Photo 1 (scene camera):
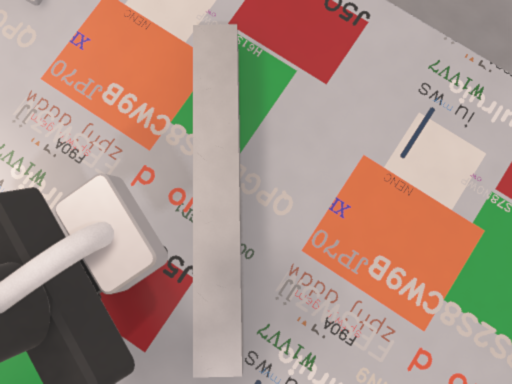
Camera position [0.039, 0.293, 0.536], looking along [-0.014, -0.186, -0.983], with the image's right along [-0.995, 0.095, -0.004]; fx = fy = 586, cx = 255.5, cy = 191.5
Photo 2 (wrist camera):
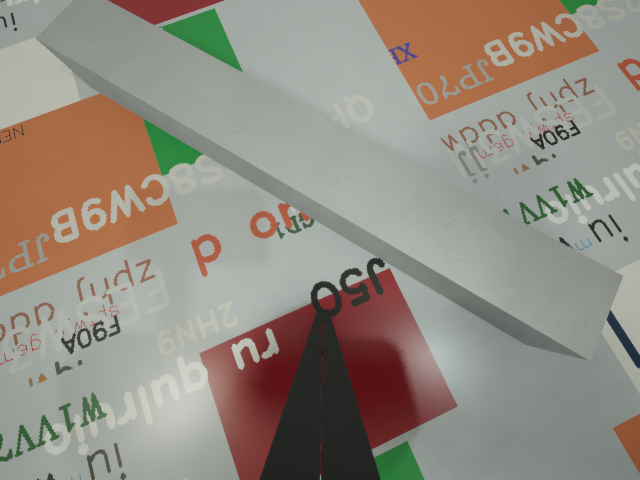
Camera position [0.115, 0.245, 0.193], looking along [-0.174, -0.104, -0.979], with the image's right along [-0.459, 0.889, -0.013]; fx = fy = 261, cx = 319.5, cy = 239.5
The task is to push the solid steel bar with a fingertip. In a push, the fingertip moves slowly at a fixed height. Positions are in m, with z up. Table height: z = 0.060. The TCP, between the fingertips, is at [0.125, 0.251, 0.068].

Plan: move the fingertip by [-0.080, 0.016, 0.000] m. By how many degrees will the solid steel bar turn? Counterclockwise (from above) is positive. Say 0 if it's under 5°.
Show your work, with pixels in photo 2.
The push goes from [323, 320] to [422, 188].
In photo 2, it goes mostly up.
The center of mass is at [298, 161]. Projected to the push's height, it's at [299, 167].
The push's line passes right of the center of mass.
Pushing up, right of the center of mass, turns it counterclockwise.
Answer: 18

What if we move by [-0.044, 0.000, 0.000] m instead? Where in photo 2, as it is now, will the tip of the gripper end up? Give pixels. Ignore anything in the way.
[363, 237]

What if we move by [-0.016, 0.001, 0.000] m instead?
[341, 290]

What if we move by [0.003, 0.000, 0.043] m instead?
[317, 344]

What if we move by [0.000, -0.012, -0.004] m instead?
[301, 308]
